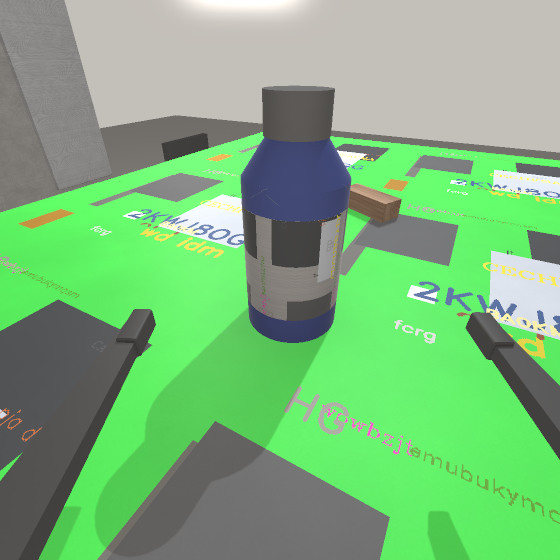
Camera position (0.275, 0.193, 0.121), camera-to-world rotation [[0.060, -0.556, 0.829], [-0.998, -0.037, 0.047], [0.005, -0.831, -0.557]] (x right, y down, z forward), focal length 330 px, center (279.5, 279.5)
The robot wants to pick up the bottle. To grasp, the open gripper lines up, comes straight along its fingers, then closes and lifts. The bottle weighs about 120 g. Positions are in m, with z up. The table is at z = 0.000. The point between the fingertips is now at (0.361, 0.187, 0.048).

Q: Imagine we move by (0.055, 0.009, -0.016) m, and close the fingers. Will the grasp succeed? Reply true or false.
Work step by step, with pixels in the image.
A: Open fingertips: (184, 269) and (394, 270)
Their height above the table: 0.032 m
Way in: clear.
The fingers overlap it by 0.019 m from their tips.
Width at the pads: 0.046 m
Once gripped, the pads press on it about 15° from head-on.
Weight: about 120 g
Center of mass: (293, 237)
The pads can hold that.
Answer: true
